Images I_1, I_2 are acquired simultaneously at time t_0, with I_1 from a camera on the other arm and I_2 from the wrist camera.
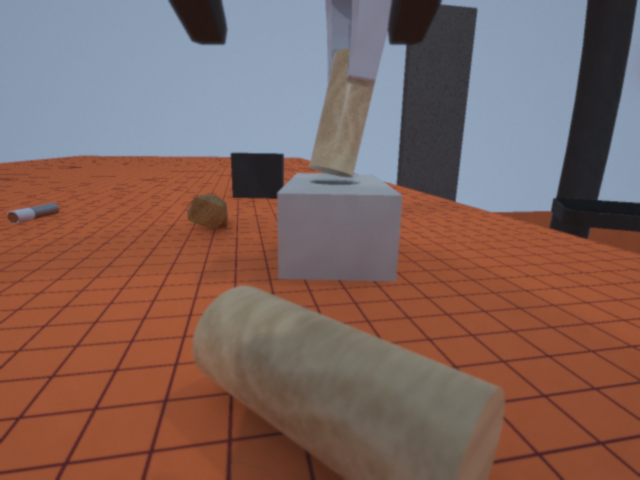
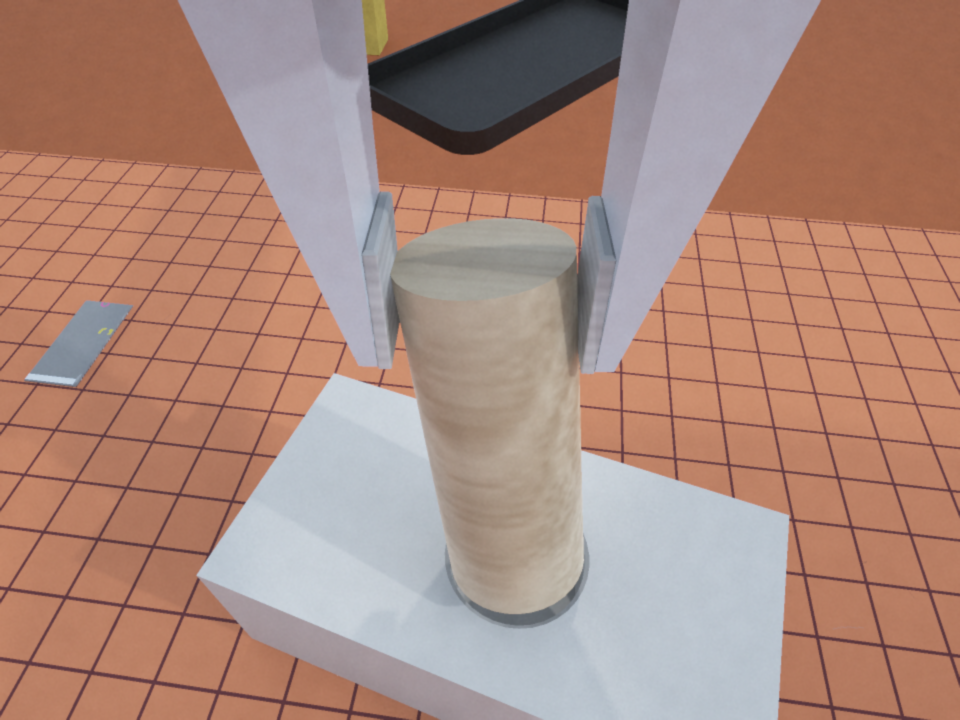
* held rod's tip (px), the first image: (331, 171)
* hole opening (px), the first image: (335, 182)
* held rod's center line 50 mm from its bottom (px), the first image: (349, 93)
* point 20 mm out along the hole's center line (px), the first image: (336, 150)
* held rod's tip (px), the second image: (516, 554)
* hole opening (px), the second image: (516, 553)
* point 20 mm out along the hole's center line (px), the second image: (522, 513)
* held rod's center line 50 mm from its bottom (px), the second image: (494, 366)
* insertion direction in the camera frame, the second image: [-0.01, 0.65, 0.76]
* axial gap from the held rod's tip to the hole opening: 7 mm
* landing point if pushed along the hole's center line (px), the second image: (515, 566)
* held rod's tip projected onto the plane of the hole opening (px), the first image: (330, 182)
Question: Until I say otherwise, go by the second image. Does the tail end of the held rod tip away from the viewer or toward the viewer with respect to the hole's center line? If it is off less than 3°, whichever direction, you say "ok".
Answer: away
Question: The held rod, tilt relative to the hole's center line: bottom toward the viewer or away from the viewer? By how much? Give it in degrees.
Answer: toward, 14°
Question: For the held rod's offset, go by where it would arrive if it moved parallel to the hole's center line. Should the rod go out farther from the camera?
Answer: Yes
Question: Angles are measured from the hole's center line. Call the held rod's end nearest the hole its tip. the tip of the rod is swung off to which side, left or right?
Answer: right
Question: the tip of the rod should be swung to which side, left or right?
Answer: left
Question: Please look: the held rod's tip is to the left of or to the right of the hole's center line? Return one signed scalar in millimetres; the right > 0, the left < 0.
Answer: 0
